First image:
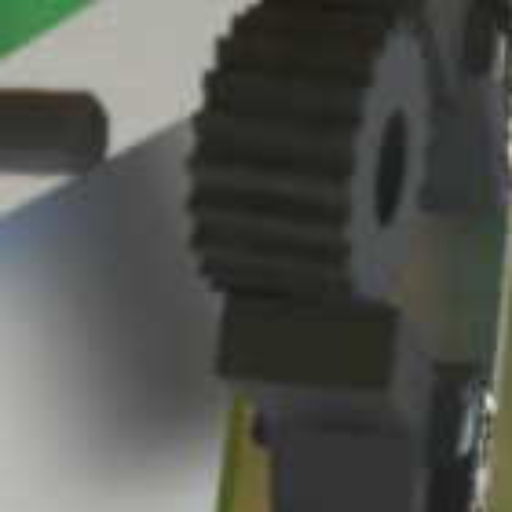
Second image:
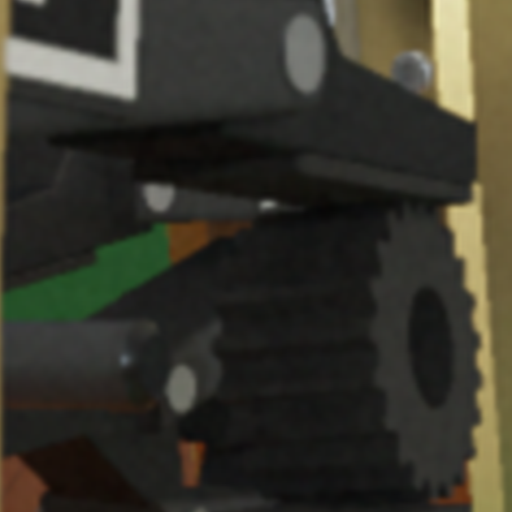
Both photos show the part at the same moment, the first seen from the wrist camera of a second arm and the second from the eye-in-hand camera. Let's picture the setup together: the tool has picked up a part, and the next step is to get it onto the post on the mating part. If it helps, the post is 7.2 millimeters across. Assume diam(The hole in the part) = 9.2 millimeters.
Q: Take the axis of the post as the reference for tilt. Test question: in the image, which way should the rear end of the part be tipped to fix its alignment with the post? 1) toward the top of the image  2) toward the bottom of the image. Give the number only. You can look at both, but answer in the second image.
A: 2

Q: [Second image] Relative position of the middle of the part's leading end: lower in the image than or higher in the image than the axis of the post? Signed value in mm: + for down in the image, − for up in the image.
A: -0.4

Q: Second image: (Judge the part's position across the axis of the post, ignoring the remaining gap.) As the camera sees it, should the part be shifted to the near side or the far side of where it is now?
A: the far side

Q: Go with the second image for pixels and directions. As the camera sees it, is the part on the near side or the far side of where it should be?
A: the near side
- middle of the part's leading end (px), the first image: [241, 148]
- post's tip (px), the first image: [97, 134]
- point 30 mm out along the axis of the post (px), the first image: [470, 147]
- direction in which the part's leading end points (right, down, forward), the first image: [-0.87, -0.11, 0.48]
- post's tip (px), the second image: [155, 365]
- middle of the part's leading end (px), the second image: [282, 361]
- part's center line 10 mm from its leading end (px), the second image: [404, 349]
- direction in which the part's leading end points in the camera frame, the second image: [-0.97, 0.09, 0.23]
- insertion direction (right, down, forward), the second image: [-0.97, 0.00, 0.24]
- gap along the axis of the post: 11.8 mm
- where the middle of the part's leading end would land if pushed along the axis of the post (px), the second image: [147, 360]
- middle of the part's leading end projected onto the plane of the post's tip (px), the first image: [103, 143]

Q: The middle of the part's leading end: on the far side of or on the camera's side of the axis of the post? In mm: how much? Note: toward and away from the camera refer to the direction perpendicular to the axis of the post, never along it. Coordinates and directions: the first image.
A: far side, 1.1 mm

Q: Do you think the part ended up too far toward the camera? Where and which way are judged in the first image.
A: No

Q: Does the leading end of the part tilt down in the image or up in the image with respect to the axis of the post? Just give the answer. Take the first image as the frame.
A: up

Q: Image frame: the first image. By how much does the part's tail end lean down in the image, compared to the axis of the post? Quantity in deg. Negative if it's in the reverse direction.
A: 5
